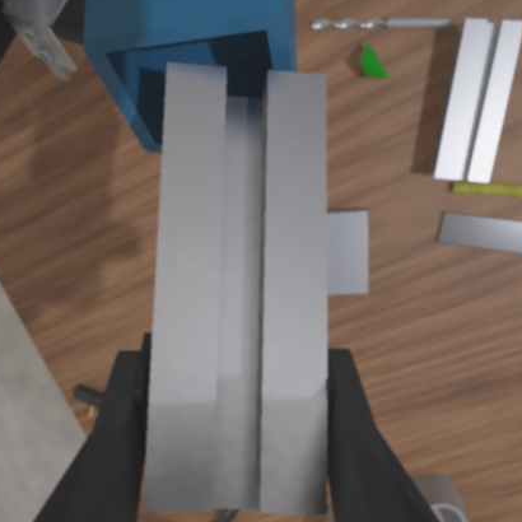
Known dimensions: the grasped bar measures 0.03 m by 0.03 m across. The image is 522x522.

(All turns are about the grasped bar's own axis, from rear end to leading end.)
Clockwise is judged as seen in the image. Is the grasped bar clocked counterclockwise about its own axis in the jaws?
no
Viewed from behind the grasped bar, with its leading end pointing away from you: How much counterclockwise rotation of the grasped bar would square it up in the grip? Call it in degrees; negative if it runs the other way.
4
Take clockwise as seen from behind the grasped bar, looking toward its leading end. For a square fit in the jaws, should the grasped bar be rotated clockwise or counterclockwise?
counterclockwise
